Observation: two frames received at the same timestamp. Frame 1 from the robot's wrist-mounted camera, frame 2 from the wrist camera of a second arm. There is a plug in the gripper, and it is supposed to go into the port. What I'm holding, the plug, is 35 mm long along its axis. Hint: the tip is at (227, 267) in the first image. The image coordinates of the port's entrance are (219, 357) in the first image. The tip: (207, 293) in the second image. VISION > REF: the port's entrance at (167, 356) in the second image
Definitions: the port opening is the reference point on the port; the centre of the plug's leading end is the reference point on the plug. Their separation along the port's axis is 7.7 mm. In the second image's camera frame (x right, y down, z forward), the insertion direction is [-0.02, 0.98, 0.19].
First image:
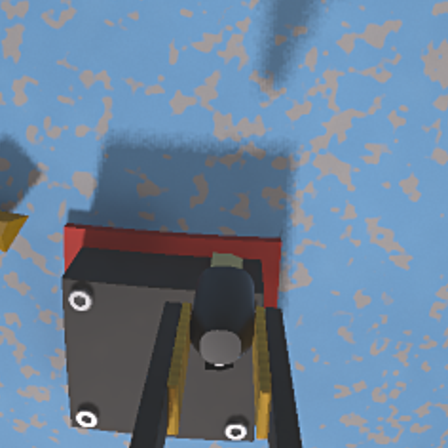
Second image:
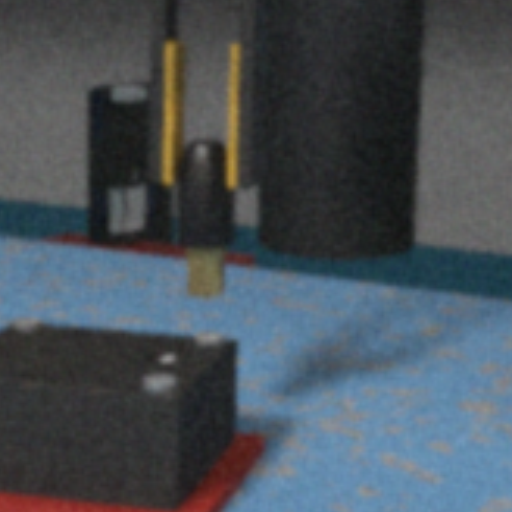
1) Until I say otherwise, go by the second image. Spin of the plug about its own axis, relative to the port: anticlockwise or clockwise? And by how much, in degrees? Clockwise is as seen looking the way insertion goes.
clockwise, 0.2 degrees
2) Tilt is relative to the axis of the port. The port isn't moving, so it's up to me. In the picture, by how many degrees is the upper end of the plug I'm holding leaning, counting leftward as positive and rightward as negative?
1.9°
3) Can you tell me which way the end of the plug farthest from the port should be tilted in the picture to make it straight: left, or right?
Right
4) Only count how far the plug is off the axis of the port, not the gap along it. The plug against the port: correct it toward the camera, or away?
toward the camera
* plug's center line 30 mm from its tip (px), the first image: (221, 333)
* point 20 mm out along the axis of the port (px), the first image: (217, 398)
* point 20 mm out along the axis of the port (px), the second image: (168, 264)
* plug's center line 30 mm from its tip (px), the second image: (205, 166)
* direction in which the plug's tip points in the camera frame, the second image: [0.02, 0.97, 0.25]
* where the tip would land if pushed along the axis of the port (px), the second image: (206, 325)
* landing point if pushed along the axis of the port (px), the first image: (227, 255)
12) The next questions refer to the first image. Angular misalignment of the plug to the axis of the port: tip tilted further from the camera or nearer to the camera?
nearer
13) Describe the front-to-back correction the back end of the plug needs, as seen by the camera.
Leaning toward the camera
